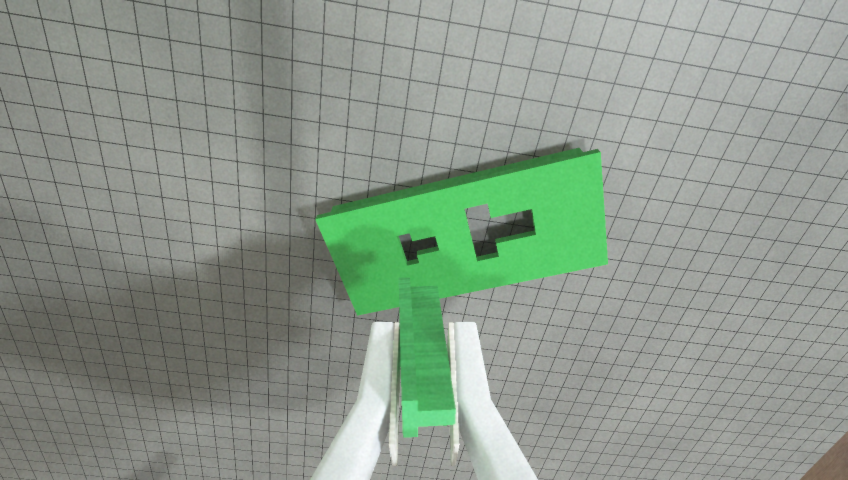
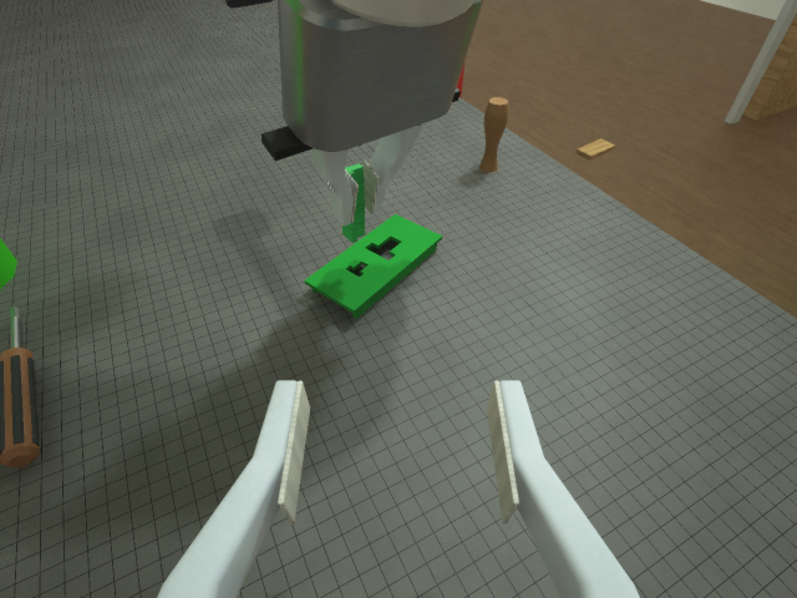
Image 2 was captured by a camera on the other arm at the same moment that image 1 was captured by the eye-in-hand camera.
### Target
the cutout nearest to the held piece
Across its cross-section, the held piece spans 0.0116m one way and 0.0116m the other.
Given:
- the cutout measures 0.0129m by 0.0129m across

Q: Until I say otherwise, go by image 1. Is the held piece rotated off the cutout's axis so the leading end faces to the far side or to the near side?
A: far side
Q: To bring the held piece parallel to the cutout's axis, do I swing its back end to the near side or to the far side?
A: far side
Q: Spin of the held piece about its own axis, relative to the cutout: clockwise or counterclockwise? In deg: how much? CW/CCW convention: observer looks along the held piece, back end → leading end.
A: clockwise, 15°
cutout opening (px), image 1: [419, 247]
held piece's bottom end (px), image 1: [418, 292]
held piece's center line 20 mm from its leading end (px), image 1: [422, 337]
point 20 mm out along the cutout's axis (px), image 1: [419, 281]
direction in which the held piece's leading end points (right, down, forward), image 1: [-0.06, -0.50, 0.87]
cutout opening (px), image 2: [358, 267]
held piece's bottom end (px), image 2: [355, 235]
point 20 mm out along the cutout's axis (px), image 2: [356, 244]
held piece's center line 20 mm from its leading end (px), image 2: [354, 208]
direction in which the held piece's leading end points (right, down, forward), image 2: [-0.03, 0.74, 0.67]
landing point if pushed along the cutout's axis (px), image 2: [358, 267]
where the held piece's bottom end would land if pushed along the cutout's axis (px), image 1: [418, 245]
